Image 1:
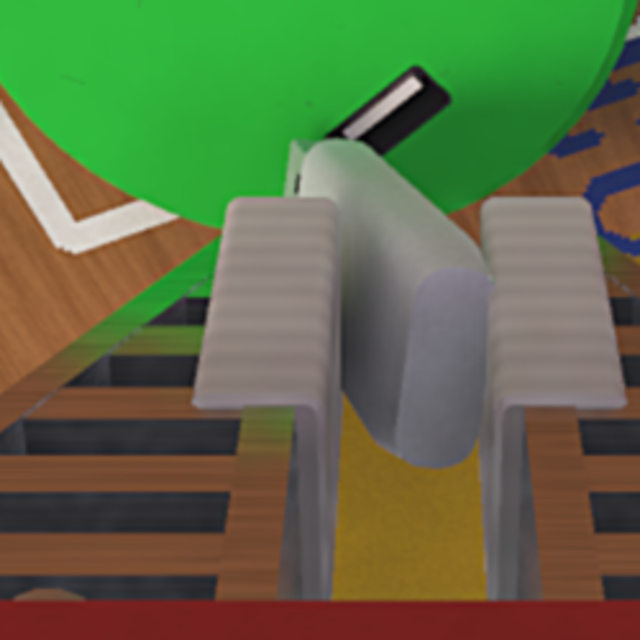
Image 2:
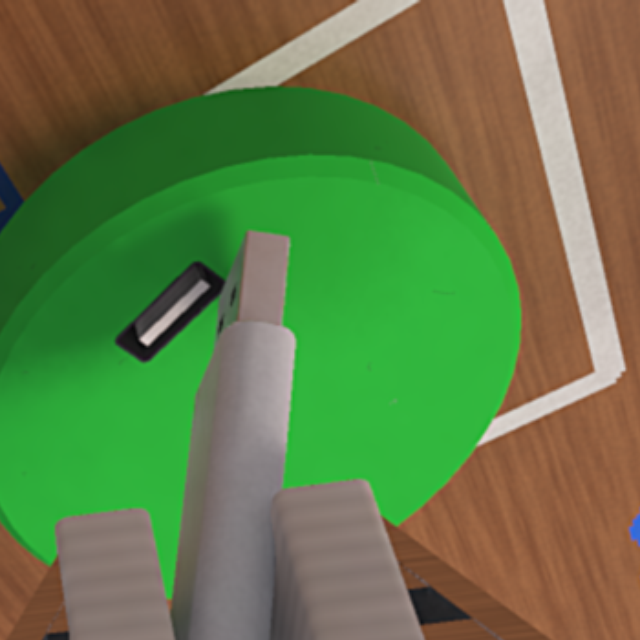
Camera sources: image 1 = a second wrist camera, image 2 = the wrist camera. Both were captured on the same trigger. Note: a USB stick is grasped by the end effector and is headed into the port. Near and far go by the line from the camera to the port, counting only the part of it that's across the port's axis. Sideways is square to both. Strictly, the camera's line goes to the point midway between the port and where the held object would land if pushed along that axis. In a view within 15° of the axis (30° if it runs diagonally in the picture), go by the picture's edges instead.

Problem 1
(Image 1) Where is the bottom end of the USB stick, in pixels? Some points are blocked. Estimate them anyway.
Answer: (305, 199)

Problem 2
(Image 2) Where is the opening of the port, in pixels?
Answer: (170, 313)

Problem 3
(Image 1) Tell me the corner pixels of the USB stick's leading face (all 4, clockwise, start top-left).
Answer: (291, 138), (335, 142), (319, 259), (275, 256)

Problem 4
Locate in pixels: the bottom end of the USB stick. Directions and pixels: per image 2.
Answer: (253, 268)

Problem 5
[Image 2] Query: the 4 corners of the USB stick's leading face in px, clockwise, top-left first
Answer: (246, 228), (291, 235), (259, 304), (218, 298)

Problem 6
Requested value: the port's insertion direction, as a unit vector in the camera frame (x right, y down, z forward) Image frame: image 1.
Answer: [0.05, -0.49, 0.87]

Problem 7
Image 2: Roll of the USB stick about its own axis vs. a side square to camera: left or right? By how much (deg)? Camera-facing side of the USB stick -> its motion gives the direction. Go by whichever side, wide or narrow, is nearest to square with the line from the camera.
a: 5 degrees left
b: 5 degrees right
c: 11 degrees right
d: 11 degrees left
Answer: c

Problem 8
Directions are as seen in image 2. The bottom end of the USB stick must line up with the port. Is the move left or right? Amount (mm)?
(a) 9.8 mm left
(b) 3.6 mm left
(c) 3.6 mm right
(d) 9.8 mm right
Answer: a

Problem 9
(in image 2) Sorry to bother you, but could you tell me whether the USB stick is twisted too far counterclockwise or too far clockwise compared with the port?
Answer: Counterclockwise

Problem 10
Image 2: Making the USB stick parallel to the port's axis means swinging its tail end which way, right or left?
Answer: right

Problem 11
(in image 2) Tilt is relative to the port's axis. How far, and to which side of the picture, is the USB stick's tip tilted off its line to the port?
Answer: 23° to the right

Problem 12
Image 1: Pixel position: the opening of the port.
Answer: (387, 119)

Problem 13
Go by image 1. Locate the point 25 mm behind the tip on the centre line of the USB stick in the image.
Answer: (362, 267)

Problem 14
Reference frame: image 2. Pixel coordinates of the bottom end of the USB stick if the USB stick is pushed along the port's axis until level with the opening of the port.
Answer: (243, 246)

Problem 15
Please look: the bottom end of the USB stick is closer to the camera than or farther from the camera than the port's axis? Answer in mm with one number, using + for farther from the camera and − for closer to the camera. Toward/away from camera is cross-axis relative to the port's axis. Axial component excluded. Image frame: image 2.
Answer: -4.0

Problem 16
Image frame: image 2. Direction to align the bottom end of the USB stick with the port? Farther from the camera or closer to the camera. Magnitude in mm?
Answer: 4.0 mm farther

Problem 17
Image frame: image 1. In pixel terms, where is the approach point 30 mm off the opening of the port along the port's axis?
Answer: (365, 300)

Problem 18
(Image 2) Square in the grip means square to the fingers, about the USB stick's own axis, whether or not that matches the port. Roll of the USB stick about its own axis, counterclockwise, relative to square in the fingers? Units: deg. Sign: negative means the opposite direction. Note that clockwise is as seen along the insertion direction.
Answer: -8

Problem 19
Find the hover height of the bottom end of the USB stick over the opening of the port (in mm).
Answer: 4.2

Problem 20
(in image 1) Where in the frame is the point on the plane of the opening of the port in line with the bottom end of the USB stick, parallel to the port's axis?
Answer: (309, 176)

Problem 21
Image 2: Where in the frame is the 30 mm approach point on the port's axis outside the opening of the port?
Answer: (235, 495)

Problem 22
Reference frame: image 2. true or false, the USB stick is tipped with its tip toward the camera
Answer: true

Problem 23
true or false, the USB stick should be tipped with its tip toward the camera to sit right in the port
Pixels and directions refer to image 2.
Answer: false

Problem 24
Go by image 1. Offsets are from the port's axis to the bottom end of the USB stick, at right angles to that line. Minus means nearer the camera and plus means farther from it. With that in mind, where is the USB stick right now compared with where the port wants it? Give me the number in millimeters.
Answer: +8.1 mm

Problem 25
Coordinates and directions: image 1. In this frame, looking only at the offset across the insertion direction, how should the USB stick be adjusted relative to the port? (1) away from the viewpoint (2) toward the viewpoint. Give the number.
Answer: 2
